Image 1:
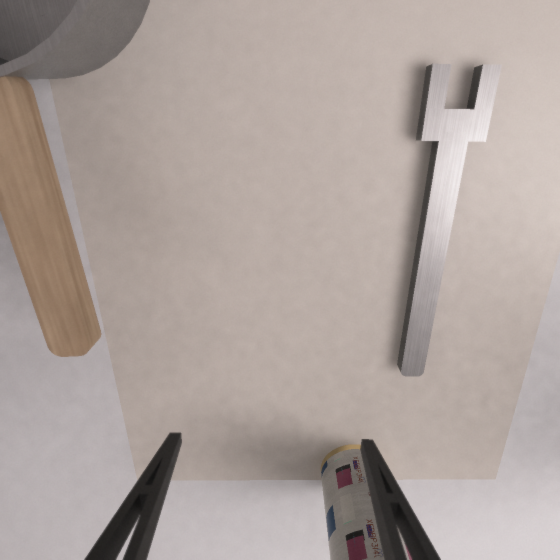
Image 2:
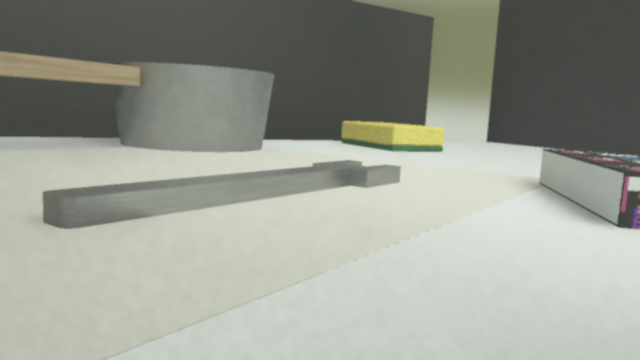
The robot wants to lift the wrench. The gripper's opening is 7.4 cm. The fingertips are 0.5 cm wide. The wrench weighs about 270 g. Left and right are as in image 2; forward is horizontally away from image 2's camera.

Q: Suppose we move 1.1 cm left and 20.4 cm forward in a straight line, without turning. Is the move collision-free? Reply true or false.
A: true
